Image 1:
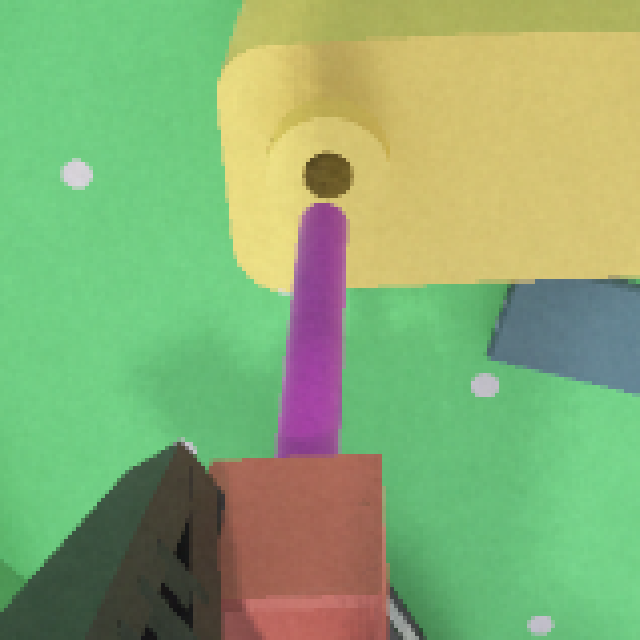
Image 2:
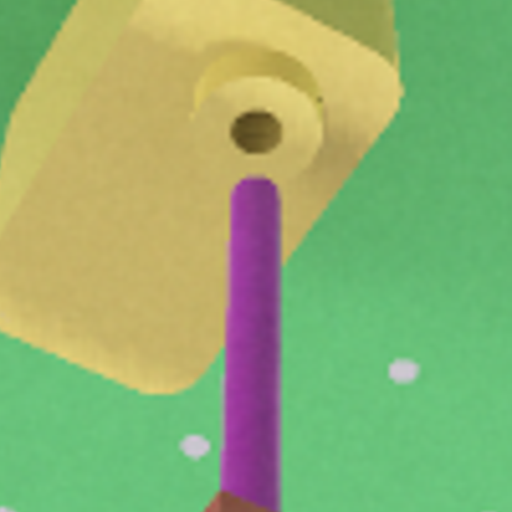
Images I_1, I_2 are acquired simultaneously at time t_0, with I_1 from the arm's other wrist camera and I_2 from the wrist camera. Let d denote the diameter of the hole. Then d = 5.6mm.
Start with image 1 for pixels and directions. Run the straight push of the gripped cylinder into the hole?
Yes. It's lined up and straight, so push it straight in.
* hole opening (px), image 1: x=328, y=176
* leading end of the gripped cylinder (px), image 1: x=323, y=224
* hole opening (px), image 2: x=257, y=132
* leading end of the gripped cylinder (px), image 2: x=255, y=196
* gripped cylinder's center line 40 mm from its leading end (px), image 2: x=250, y=458
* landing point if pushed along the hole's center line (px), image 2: x=257, y=130
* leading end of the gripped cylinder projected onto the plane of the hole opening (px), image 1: x=326, y=177
